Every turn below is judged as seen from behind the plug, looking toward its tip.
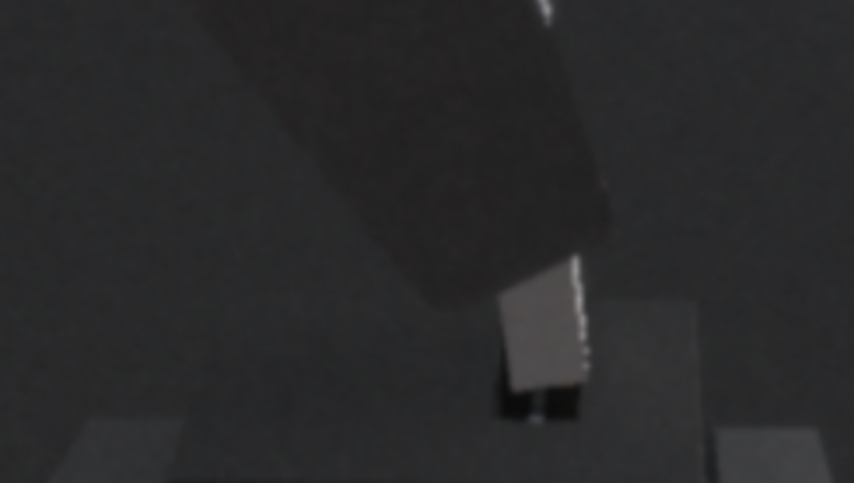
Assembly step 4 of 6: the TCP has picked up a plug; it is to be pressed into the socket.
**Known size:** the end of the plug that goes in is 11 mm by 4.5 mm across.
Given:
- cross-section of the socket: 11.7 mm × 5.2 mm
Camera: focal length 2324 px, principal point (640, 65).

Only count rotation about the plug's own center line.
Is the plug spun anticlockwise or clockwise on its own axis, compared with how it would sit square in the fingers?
clockwise
